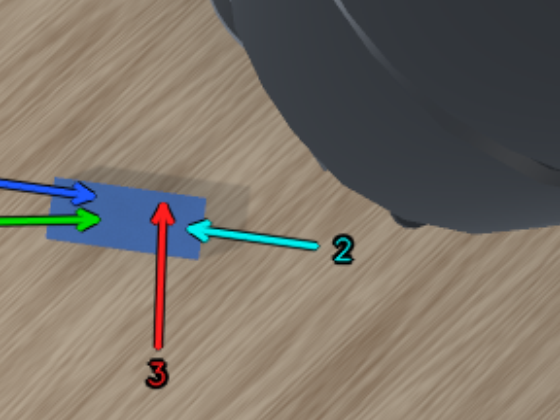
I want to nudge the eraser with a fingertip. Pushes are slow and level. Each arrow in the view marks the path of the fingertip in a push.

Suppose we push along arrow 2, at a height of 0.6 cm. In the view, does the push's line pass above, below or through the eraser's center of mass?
Through it

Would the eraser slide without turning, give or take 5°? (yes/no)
yes
